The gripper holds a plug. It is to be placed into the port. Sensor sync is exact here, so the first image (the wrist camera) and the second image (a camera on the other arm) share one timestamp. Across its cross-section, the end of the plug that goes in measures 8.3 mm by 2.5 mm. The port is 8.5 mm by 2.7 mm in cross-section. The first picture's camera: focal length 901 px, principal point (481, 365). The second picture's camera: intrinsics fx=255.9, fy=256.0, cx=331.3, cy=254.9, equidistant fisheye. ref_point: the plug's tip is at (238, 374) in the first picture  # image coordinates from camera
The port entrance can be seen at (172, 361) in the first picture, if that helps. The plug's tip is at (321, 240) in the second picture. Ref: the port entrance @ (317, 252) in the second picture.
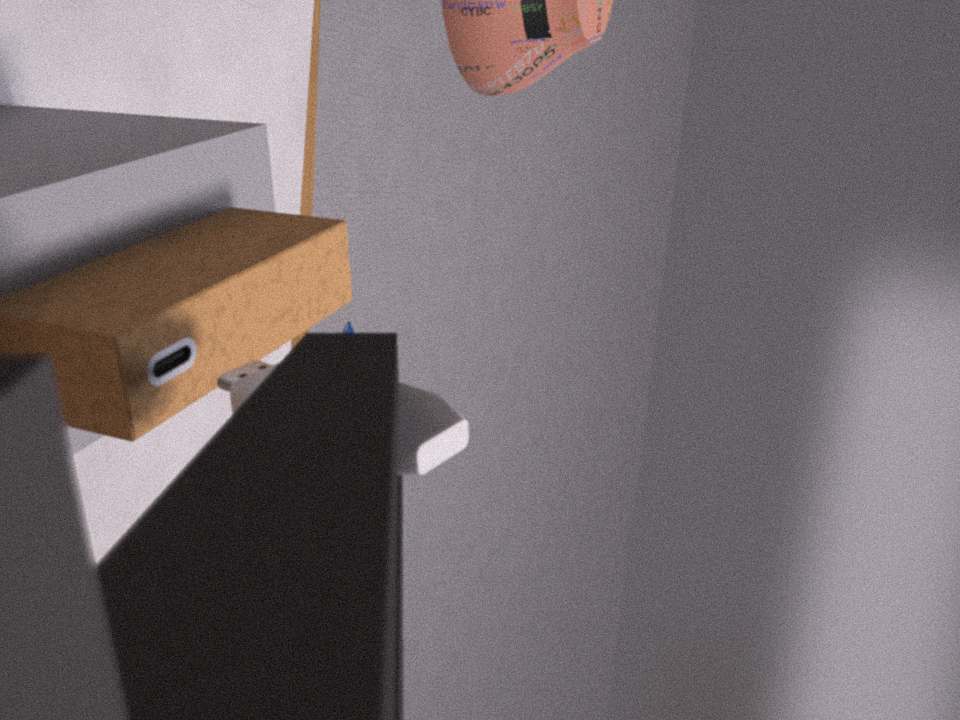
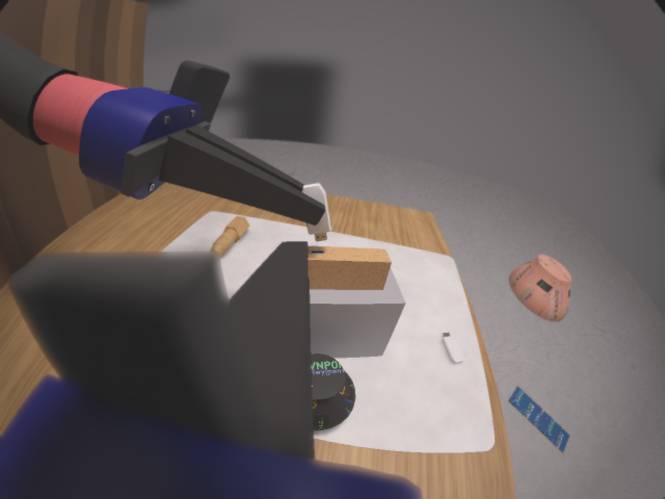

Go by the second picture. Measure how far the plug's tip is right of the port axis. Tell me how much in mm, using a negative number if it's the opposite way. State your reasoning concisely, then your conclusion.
Tip at (321, 240), port at (317, 252)
Gap along the axis ≈ 10.5 mm
Pushed straight in, it lands at (320, 253)
Its miss has a component of 2.9 px right
Scale that way ≈ 1.45 px/mm
Offset = 2.9 / 1.45 = 2.0 mm
So: 2.0
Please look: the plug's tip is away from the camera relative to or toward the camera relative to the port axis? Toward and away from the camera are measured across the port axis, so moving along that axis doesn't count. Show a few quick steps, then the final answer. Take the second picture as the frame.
The second picture: tip at (321, 240), port at (317, 252)
The first picture: tip at (238, 374), port at (172, 361)
Let g be the gap along the axis, d the offset away from the second picture's camera, and s the offset to the right in the second picture
s ≈ 2.0 mm
In the second picture it looks 8.1 mm out along the axis: 0.82 g + 0.57 d = 8.1
In the first picture it looks 0.0 mm across the axis (down is positive): -0.91 d - 0.42 s = 0.0
Solving: g = 10.5 mm, d = -0.9 mm
So: Toward
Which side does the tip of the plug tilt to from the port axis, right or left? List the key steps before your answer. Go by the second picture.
Tip at (321, 240)
30 mm back along its center line: (313, 198)
If it were straight, that would be at (325, 198)
The difference has a component of 11.8 px left
At about 1.64 px/mm, that's 11.8 / 1.64 = 7.2 mm
Its tail end leans asin(7.2 / 30) = 14° that way, so its tip points right
So: Right
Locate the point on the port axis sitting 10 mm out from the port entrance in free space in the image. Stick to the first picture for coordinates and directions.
(227, 371)
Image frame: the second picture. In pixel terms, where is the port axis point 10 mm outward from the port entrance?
(318, 239)
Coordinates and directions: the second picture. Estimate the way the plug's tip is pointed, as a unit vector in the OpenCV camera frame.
[0.14, 0.81, 0.57]
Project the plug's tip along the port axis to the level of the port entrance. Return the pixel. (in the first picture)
(181, 362)
